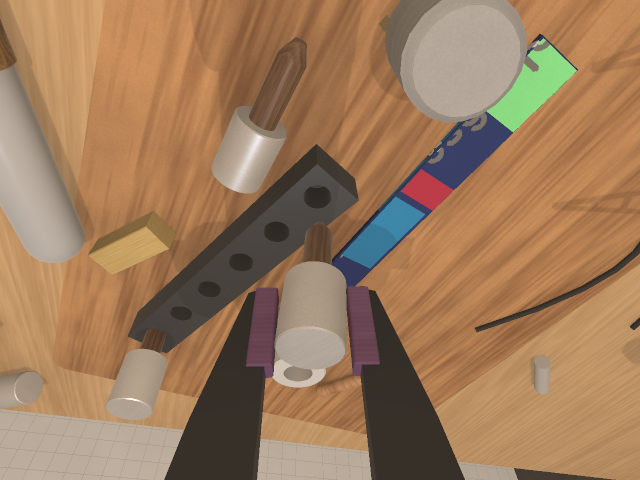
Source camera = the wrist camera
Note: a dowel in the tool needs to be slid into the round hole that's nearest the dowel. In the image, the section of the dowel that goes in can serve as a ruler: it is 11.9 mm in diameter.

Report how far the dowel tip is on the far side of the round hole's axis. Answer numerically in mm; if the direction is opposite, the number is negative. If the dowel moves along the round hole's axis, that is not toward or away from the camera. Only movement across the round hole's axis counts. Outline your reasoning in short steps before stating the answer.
Leading end at (319, 225), round hole at (317, 197)
Gap along the axis ≈ 10.6 mm
Pushed straight in, it lands at (319, 211)
Its miss has a component of 14.9 px away from the camera
Scale that way ≈ 1.78 px/mm
Offset = 14.9 / 1.78 = 8.4 mm
Final answer: 8.4
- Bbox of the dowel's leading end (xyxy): [314, 221, 325, 230]
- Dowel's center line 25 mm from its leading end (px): (316, 264)
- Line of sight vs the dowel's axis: 38°
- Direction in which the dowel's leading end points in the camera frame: [0.05, -0.64, 0.76]
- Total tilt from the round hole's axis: 4°
